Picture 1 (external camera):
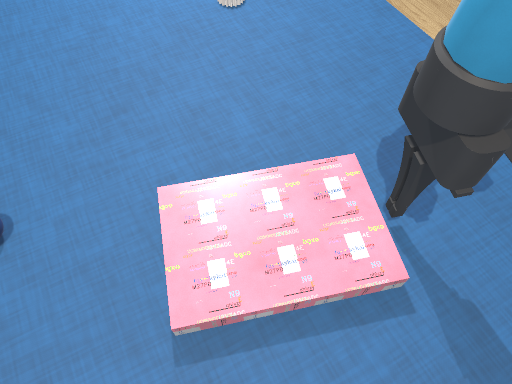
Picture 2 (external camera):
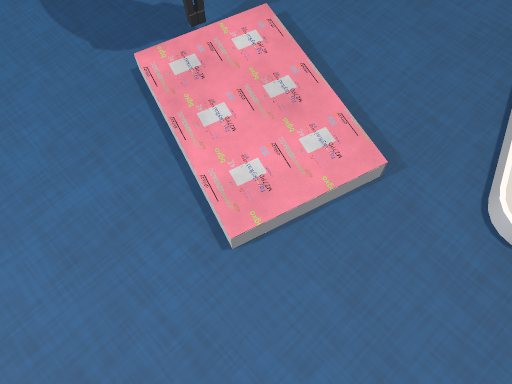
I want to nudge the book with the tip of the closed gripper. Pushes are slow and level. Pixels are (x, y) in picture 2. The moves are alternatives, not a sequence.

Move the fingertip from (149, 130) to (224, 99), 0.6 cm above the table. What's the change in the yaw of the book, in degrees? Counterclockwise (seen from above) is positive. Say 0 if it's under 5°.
-16

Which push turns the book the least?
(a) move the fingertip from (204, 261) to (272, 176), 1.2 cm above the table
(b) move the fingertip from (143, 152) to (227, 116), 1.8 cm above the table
(b)

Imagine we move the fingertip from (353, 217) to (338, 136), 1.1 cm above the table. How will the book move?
It slides, and turns counterclockwise by about 15° (seen from above).

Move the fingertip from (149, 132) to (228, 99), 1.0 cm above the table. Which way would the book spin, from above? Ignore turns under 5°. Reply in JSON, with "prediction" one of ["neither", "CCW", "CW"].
{"prediction": "CW"}

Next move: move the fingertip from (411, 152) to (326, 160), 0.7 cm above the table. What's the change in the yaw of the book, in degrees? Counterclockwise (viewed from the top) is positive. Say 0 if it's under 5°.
-16

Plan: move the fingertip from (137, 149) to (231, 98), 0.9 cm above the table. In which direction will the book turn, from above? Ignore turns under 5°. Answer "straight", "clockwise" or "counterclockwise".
clockwise

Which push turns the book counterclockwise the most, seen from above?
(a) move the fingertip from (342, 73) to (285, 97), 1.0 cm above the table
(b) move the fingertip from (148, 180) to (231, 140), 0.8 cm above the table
(b)

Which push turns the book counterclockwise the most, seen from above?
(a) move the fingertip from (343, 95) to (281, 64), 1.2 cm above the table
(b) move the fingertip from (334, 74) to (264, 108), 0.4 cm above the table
(a)
